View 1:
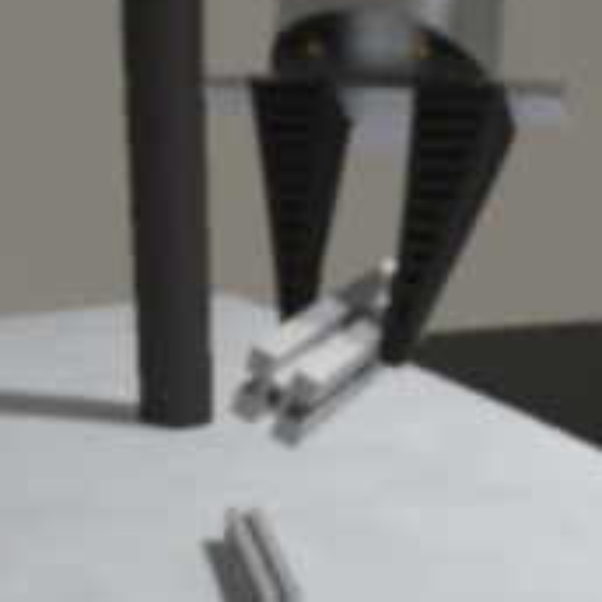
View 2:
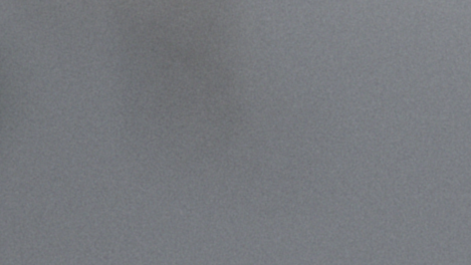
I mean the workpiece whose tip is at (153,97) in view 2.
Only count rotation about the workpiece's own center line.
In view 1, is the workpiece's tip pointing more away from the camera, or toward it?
Toward
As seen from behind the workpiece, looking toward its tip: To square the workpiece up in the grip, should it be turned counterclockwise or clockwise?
Clockwise
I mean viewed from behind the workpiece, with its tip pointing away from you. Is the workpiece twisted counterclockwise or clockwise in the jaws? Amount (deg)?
23 deg counterclockwise
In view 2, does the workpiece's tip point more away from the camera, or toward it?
Away
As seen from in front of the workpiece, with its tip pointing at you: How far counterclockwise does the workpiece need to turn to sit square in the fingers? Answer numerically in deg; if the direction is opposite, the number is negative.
+23
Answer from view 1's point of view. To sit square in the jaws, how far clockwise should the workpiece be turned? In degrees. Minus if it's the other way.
-23
